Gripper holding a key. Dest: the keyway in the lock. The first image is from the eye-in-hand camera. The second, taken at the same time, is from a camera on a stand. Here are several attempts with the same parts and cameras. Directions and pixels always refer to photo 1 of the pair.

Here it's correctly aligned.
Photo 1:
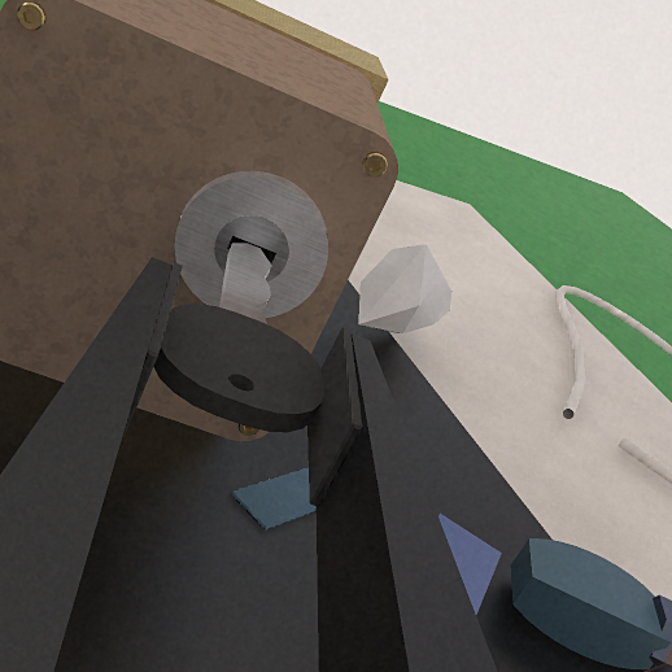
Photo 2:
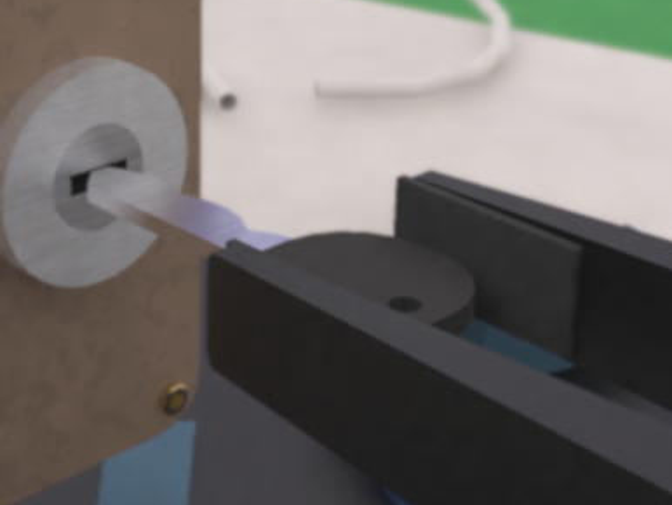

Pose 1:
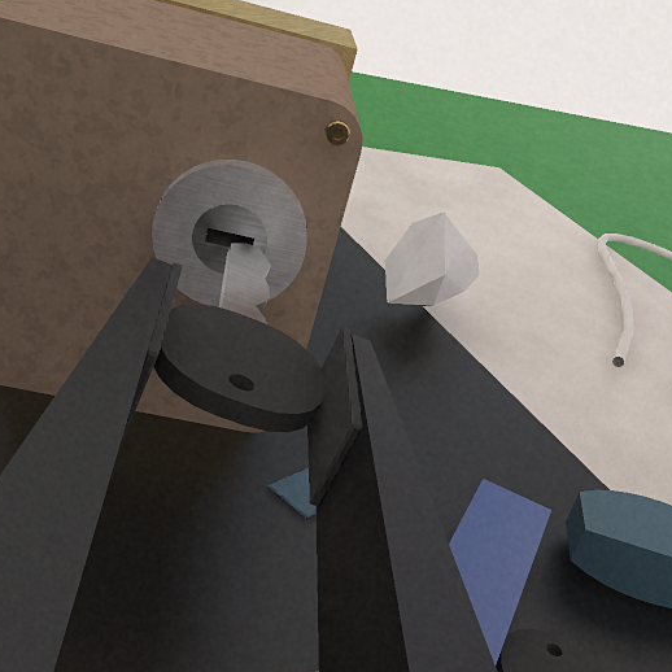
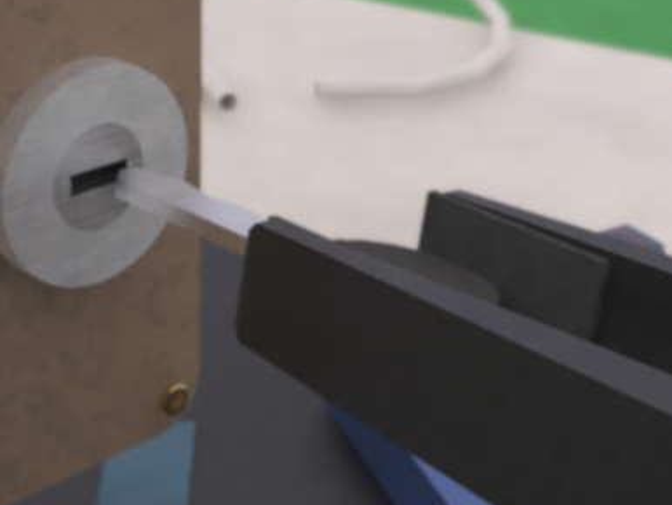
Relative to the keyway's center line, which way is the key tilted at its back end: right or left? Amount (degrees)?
0 degrees
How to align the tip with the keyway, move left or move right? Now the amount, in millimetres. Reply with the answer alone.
left, 4.4 mm
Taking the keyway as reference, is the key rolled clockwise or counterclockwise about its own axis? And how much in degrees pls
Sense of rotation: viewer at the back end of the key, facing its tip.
clockwise, 10 degrees
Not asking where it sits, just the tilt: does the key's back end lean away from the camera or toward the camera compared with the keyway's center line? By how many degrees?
0 degrees
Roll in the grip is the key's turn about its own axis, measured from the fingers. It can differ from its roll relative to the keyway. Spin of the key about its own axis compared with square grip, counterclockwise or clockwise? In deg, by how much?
0 degrees
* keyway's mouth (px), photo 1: (229, 239)
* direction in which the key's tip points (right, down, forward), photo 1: [-0.05, -0.45, 0.89]

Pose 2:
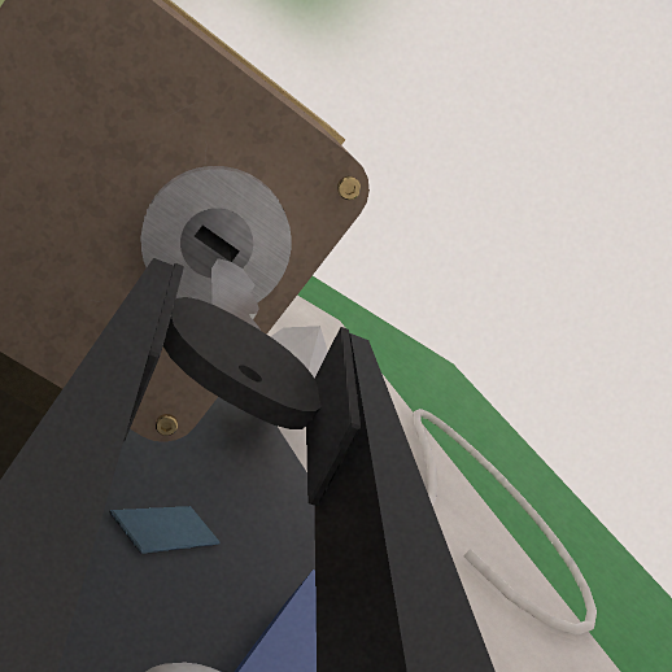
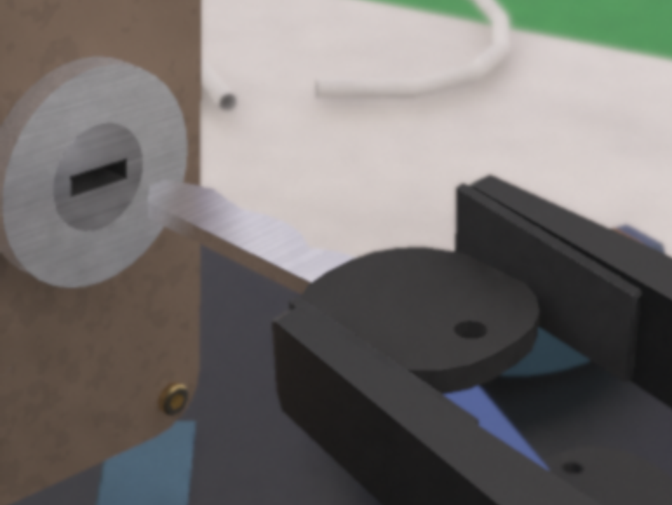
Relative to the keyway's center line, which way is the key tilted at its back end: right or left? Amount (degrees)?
left, 1 degree
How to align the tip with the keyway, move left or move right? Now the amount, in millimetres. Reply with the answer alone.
left, 2.9 mm
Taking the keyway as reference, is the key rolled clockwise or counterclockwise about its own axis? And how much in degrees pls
counterclockwise, 4 degrees
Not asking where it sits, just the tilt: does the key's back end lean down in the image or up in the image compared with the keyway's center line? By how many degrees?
down, 2 degrees
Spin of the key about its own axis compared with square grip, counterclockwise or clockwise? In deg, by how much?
clockwise, 10 degrees
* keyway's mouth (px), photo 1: (217, 243)
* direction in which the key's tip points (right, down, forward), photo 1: [-0.13, -0.36, 0.92]

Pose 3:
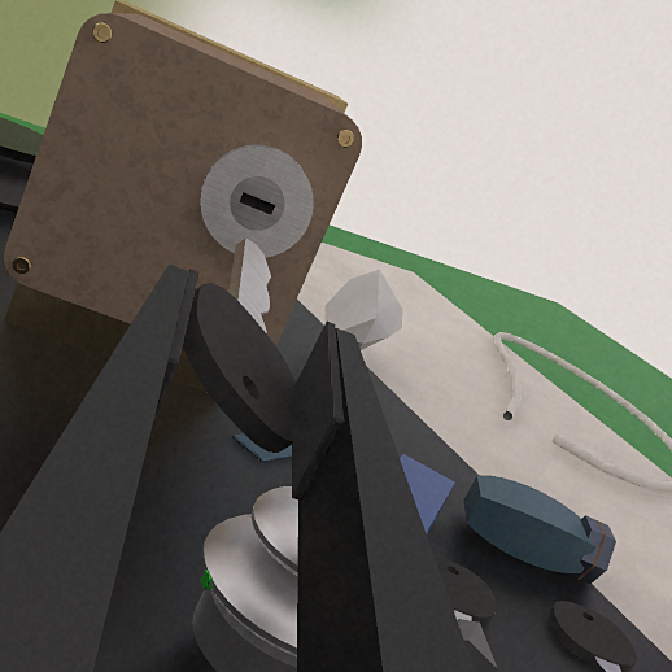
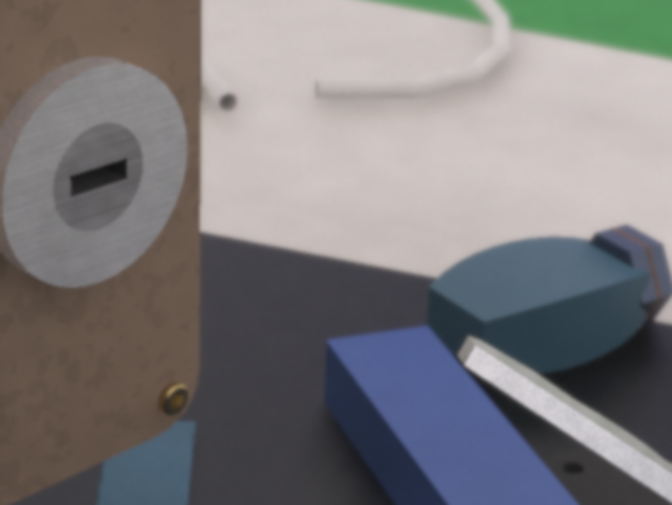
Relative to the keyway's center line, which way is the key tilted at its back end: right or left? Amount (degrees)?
left, 4 degrees
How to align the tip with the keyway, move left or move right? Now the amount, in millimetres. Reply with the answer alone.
right, 2.3 mm
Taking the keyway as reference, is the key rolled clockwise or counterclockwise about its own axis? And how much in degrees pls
clockwise, 31 degrees
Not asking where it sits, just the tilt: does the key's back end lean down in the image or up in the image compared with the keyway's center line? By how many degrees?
down, 8 degrees
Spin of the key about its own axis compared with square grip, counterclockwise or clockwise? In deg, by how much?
clockwise, 31 degrees
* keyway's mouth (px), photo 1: (257, 203)
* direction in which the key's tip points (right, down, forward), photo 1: [-0.04, -0.45, 0.89]

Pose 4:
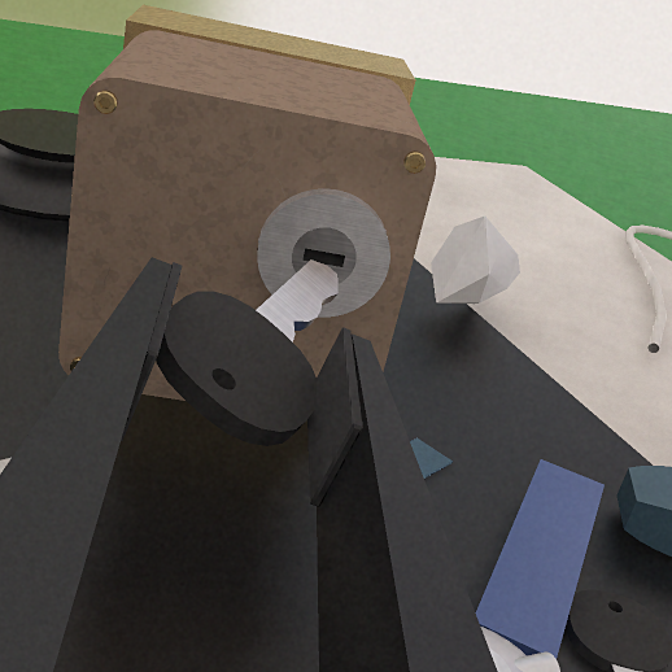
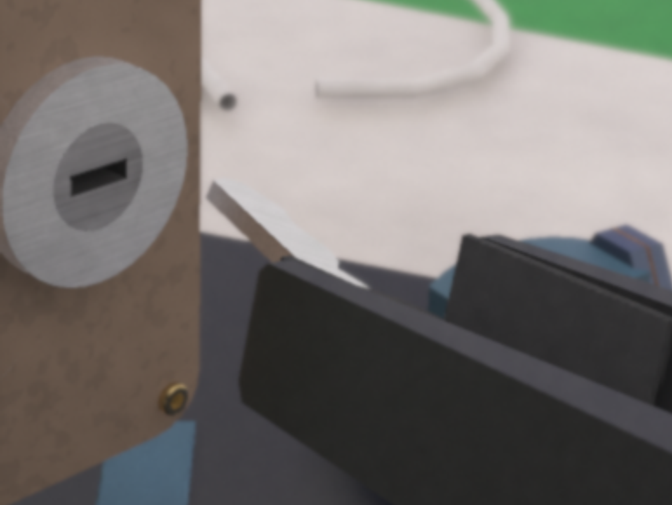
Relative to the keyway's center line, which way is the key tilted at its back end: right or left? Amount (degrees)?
left, 19 degrees
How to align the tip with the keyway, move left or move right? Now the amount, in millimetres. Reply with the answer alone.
left, 0.7 mm
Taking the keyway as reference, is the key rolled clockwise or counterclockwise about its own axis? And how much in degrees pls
clockwise, 25 degrees
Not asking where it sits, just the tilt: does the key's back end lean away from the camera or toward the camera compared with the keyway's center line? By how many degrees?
toward, 7 degrees
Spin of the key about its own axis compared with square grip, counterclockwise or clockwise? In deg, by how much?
clockwise, 12 degrees
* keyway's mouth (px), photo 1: (324, 257)
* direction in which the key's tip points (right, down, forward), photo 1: [0.30, -0.36, 0.89]
